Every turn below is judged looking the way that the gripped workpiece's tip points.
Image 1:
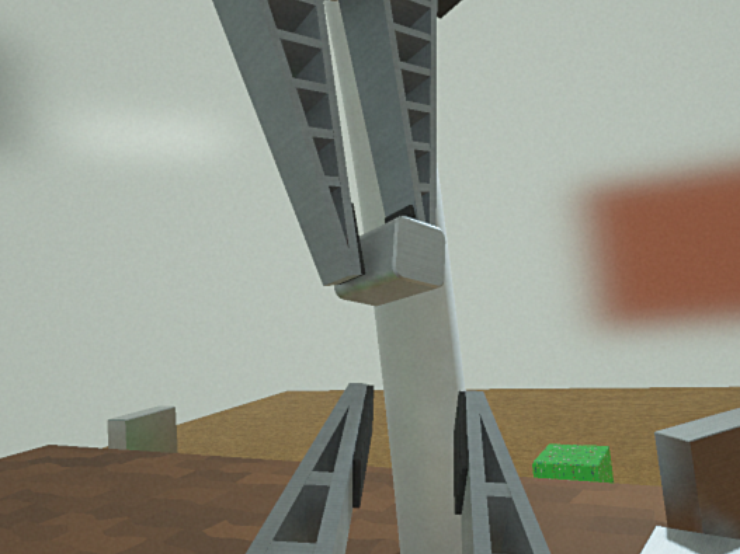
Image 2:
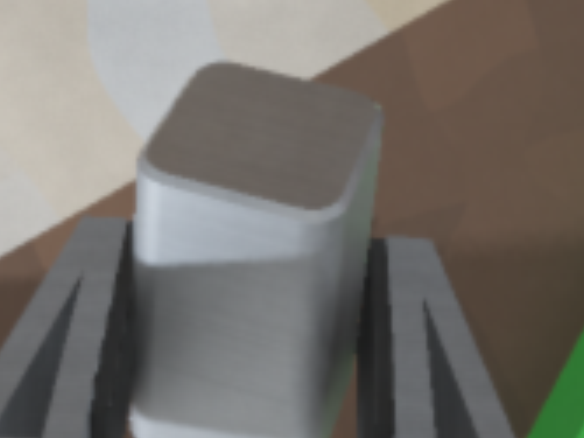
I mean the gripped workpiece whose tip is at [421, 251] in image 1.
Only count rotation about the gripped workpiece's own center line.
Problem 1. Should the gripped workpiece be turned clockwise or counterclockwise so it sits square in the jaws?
Clockwise
